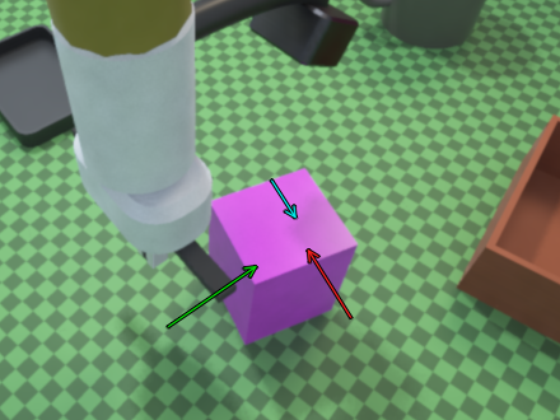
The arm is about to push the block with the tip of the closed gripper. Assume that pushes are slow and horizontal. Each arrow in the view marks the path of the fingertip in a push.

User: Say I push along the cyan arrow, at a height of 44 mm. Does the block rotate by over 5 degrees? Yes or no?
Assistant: Yes
